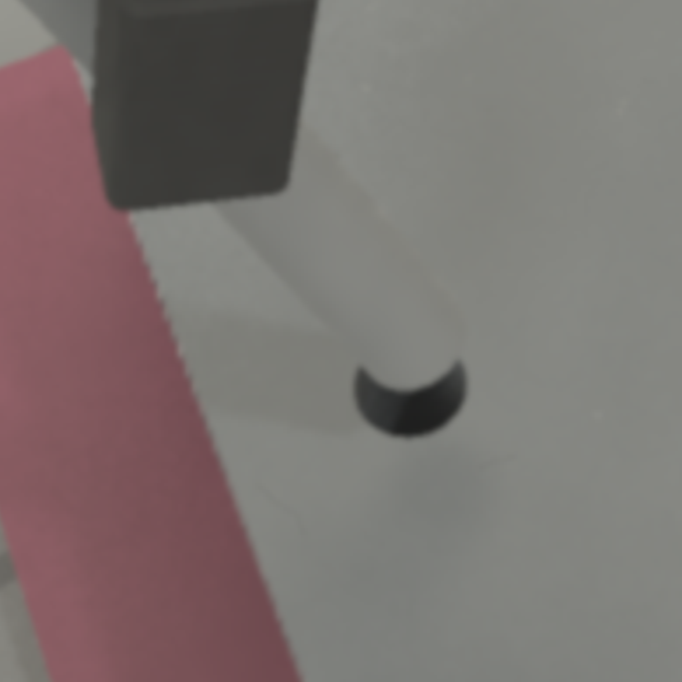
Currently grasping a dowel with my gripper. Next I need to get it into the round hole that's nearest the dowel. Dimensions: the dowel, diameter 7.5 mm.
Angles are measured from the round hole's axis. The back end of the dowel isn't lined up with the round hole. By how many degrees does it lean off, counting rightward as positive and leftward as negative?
-17°
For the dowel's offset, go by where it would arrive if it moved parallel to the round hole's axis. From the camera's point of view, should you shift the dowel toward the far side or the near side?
The far side
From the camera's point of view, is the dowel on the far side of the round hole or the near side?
The near side
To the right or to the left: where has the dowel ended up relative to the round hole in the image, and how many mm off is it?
To the right, 1 mm
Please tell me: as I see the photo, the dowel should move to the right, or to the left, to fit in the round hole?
To the left
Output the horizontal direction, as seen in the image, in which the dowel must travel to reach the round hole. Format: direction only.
left
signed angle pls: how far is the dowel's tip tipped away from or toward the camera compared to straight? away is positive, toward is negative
-3°
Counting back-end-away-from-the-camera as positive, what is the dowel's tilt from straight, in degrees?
3 degrees
